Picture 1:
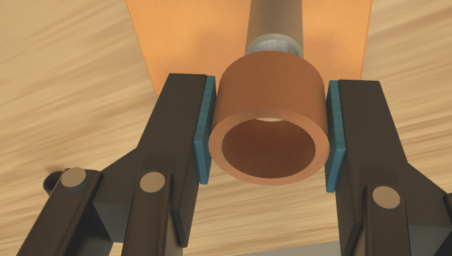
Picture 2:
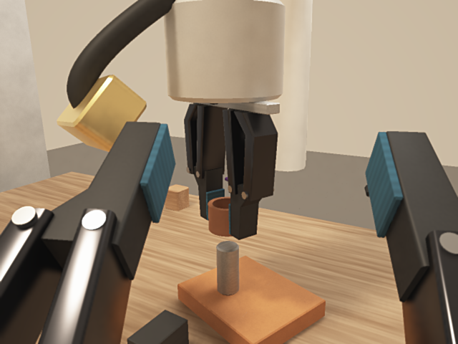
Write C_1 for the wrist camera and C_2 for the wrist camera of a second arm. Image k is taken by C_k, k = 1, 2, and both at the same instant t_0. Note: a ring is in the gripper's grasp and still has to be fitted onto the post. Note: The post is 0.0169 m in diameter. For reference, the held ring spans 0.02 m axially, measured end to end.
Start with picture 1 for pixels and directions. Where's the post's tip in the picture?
(273,61)
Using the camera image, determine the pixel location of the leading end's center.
(270,92)
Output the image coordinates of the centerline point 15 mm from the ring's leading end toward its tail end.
(268,135)
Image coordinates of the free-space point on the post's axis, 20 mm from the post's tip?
(271,110)
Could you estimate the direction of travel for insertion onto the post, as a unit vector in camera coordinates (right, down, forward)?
[0.11, -0.73, 0.68]
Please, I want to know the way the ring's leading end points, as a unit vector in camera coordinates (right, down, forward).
[0.11, -0.73, 0.68]
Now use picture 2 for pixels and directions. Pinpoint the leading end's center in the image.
(227,228)
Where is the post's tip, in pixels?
(227,245)
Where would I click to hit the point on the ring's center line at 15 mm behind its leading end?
(227,209)
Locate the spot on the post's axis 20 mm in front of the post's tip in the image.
(227,220)
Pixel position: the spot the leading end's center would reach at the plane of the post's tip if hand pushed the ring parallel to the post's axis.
(227,245)
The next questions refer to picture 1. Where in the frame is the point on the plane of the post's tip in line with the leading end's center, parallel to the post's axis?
(272,60)
